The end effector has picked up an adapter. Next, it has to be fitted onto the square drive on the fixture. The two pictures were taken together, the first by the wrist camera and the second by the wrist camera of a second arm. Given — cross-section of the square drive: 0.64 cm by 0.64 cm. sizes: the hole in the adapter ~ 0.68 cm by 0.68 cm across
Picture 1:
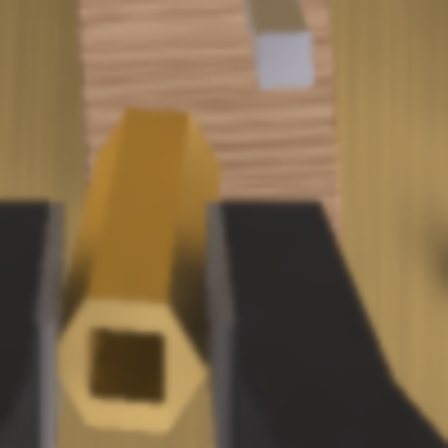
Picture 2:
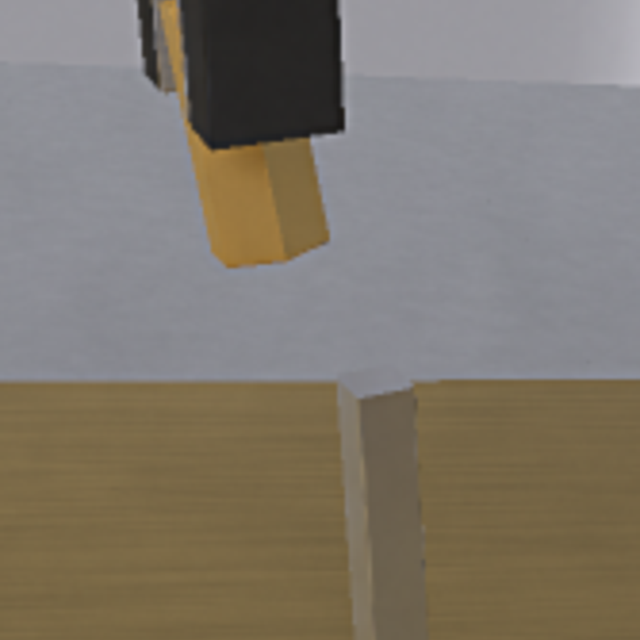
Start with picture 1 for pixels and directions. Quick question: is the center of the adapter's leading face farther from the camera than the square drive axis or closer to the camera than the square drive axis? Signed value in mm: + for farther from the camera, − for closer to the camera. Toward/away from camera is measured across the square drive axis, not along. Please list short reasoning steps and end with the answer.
Picture 1: leading end at (158, 159), square drive at (285, 60)
Picture 2: leading end at (270, 249), square drive at (374, 380)
Let g be the gap along the axis, d the offset away from picture 1's camera, and s the offset to the right in picture 1
s ≈ -15.8 mm
In picture 1 it looks 6.1 mm out along the axis: 0.42 g + 0.9 d + 0.11 s = 6.1
In picture 2 it looks 14.5 mm out along the axis: 0.91 g - 0.18 d - 0.38 s = 14.5
Solving: g = 10.1 mm, d = 4.0 mm
=> +4.0
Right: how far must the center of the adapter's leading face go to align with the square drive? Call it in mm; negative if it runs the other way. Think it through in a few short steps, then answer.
Leading end at (158, 159), square drive at (285, 60)
Gap along the axis ≈ 10.3 mm
Pushed straight on, it lands at (156, 113)
Its miss has a component of 134.6 px left
Scale that way ≈ 8.54 px/mm
Offset = 134.6 / 8.54 = 15.8 mm
=> +15.8
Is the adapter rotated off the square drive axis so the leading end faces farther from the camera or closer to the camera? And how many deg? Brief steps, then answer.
If it were straight, the adapter would be seen about 28° from end-on
It's seen about 34° from end-on
Its back end leans 34 - 28 = 6° farther from the camera, so its leading end points closer to the camera
=> Closer, 6°
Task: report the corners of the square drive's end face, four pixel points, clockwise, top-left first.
(256, 34), (310, 31), (313, 86), (259, 89)
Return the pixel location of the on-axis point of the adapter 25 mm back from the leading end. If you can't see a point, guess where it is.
(131, 333)
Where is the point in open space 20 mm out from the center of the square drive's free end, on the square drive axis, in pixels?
(309, 147)
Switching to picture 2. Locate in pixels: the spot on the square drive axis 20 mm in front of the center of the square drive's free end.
(362, 194)
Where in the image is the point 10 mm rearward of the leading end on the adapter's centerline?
(252, 160)
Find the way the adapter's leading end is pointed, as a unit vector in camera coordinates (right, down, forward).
[0.20, 0.97, 0.11]
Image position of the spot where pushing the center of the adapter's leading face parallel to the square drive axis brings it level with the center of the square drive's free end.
(277, 337)
